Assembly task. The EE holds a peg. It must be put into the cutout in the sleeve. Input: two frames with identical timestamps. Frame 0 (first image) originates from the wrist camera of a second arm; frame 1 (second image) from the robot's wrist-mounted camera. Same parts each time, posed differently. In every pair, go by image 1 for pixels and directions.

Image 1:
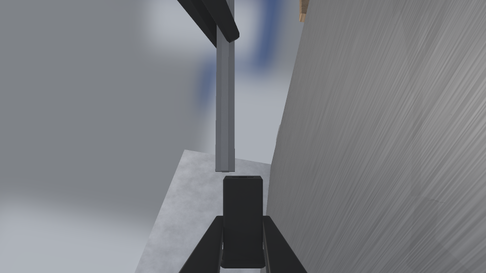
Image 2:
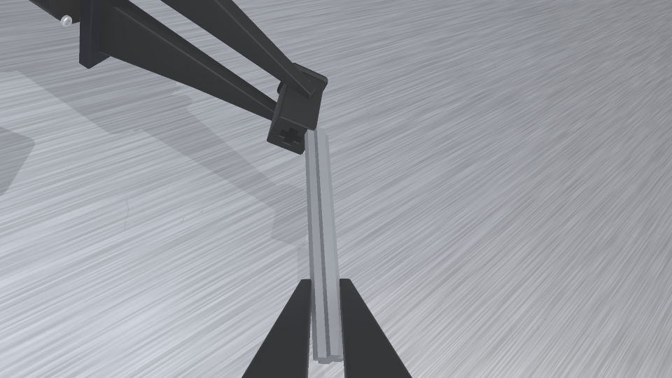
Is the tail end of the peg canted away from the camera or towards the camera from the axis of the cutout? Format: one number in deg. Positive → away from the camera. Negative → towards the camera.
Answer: 10

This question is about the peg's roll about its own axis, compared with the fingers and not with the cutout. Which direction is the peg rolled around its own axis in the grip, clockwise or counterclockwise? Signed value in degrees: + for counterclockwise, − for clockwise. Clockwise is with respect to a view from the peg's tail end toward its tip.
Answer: -24

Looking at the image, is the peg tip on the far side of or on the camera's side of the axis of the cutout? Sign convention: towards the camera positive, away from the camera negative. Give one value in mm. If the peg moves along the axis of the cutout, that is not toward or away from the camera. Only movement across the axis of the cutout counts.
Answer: -8.4

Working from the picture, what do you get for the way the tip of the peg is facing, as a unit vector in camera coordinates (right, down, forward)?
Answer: [0.01, 0.98, -0.21]

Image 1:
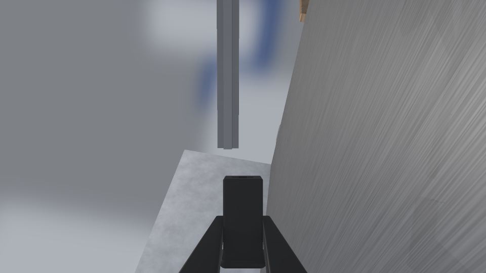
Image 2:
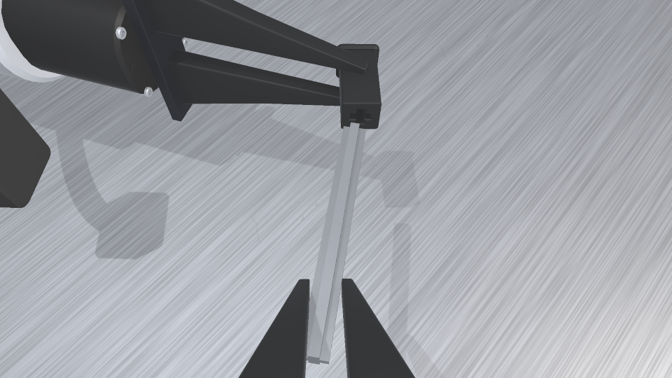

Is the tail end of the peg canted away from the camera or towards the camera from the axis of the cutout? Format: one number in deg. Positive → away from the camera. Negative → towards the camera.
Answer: -10

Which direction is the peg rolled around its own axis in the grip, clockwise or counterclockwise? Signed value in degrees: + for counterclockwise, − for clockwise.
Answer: 0

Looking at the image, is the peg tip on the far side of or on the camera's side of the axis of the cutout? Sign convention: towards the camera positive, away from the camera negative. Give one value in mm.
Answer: 3.3

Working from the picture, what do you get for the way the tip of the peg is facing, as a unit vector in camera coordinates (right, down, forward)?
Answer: [-0.01, 0.99, 0.14]
